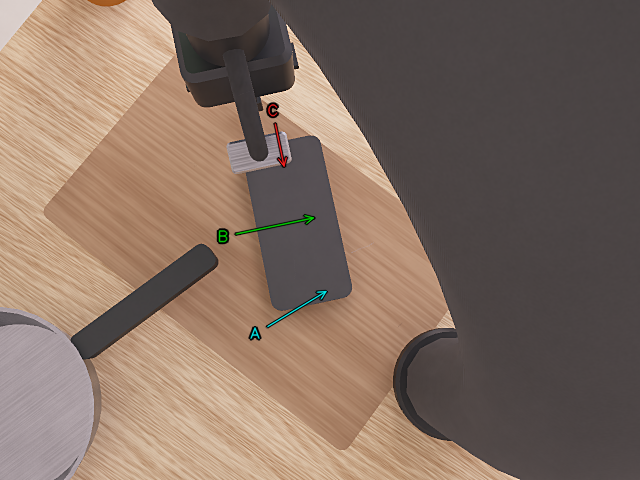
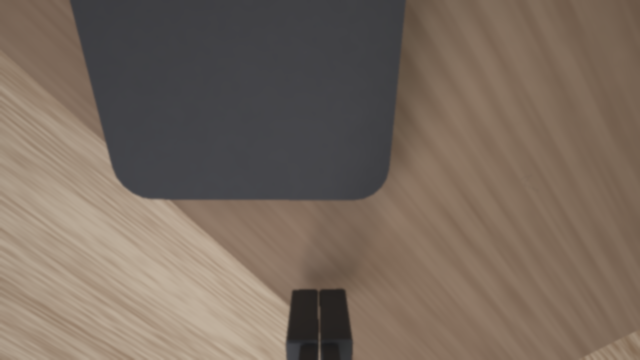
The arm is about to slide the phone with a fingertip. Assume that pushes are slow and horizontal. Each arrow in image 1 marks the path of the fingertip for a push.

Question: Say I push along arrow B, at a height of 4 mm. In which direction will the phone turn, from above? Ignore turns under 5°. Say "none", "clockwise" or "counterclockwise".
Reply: none
